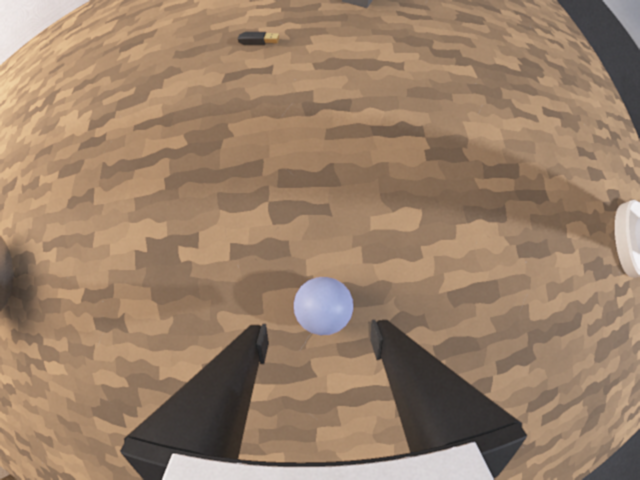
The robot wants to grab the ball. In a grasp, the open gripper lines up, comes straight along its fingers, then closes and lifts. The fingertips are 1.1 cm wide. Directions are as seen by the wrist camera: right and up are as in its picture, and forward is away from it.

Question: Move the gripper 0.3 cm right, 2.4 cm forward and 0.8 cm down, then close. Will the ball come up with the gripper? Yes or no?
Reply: No

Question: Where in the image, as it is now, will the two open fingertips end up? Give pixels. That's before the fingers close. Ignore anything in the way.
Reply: [281, 333] and [367, 330]

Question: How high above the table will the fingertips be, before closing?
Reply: 3.4 cm

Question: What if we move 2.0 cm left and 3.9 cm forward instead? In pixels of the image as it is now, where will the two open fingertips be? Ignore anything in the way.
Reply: [247, 310] and [325, 309]

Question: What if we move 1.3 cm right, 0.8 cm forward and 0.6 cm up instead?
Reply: [298, 315] and [395, 310]

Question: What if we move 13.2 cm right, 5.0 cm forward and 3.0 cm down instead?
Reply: [474, 341] and [522, 330]

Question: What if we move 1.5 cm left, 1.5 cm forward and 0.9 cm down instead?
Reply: [245, 338] and [336, 337]

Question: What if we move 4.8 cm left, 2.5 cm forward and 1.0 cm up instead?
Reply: [193, 297] and [272, 298]
